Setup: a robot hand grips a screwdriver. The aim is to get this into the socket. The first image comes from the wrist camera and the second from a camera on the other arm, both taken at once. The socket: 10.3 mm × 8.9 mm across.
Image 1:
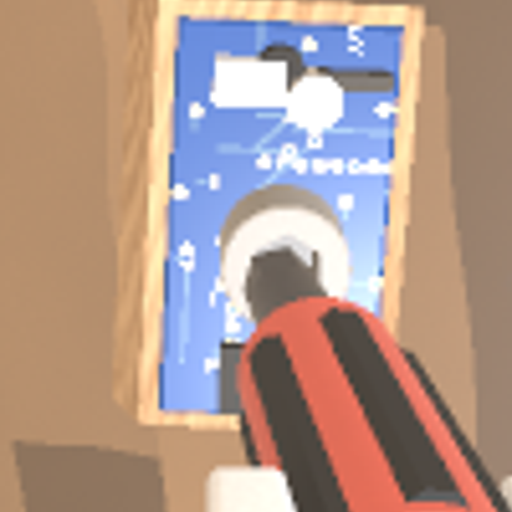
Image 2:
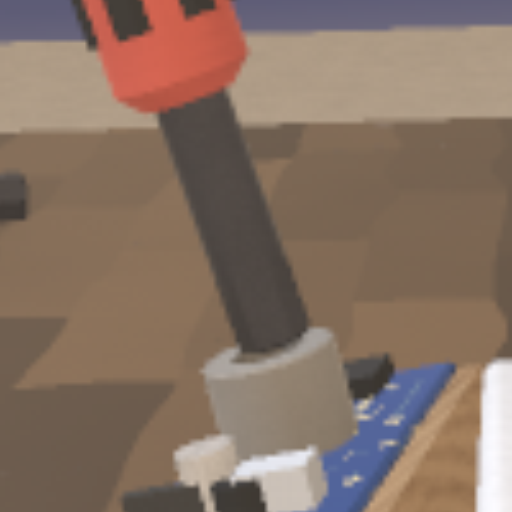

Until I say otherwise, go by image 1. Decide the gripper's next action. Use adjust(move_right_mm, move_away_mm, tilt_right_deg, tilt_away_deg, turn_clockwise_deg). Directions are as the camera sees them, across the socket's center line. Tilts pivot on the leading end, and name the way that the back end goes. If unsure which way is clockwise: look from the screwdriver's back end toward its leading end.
adjust(1.3, -0.8, -4, -1, -12)
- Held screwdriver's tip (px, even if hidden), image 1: (277, 278)
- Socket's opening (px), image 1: (286, 270)
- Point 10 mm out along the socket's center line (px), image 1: (290, 293)
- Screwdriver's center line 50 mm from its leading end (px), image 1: (339, 421)
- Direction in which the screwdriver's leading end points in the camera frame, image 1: [-0.02, -0.22, 0.98]
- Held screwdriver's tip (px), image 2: (277, 342)
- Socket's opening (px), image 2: (267, 350)
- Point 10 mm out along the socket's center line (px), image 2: (247, 275)
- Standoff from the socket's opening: 0 mm
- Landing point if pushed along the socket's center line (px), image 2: (278, 346)
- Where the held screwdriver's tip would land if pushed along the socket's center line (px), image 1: (277, 277)

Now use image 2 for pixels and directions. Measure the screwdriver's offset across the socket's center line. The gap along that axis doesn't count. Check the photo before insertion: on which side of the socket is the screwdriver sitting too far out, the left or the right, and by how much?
The right, 1 mm

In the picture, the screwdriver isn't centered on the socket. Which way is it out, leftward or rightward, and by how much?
Rightward, 1 mm
